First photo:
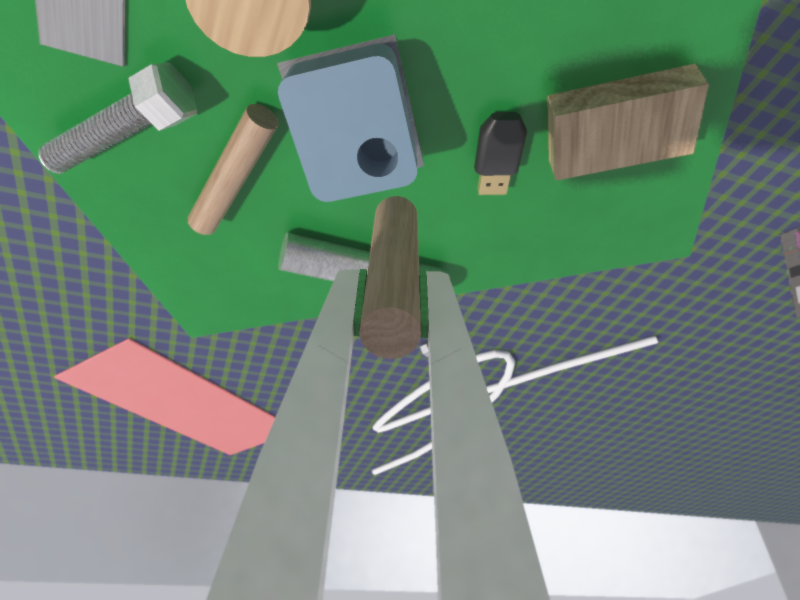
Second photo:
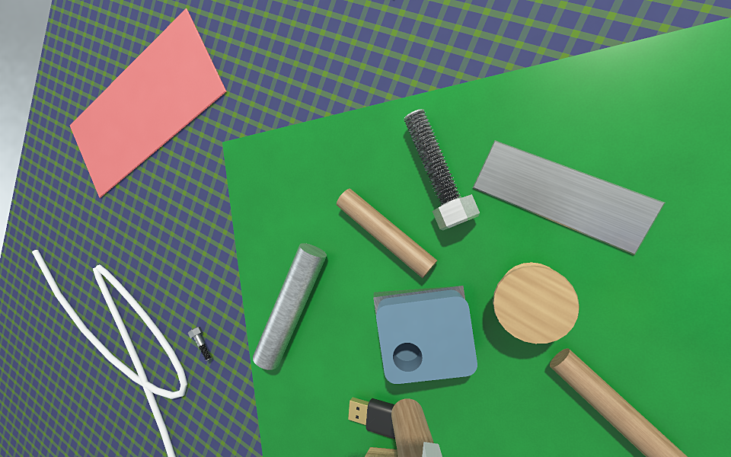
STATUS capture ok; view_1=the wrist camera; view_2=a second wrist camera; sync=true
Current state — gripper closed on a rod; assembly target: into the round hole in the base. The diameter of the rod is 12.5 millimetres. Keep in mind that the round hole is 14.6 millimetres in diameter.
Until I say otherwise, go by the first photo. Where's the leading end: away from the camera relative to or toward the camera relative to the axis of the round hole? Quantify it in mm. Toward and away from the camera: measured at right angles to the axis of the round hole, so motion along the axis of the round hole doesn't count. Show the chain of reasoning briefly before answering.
The first photo: leading end at (396, 216), round hole at (377, 157)
The second photo: leading end at (407, 414), round hole at (407, 357)
Let g be the gap along the axis, d the offset away from the first photo's camera, and s the offset to the right in the first photo
s ≈ 7.4 mm
In the first photo it looks 15.9 mm out along the axis: 0.38 g + 0.92 d - 0.04 s = 15.9
In the second photo it looks 20.9 mm out along the axis: 0.34 g - 0.24 d + 0.91 s = 20.9
Solving: g = 41.9 mm, d = 0.3 mm
So: 0.3 mm away
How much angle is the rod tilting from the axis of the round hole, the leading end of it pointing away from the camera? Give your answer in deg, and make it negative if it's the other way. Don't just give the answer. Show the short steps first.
If it were straight, the rod would be seen about 28° from end-on
It's seen about 22° from end-on
Its rear end leans 28 - 22 = 6° toward the camera, so its leading end points away from the camera
So: +6
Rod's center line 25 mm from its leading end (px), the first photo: (394, 252)
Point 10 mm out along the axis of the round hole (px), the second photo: (408, 364)
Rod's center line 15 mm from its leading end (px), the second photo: (413, 436)
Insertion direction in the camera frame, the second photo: [0.09, -0.01, 1.00]
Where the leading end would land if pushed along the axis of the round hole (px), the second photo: (404, 371)
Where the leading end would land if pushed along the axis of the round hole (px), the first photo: (398, 160)
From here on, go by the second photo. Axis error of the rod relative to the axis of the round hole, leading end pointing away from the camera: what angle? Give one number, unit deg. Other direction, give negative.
-1
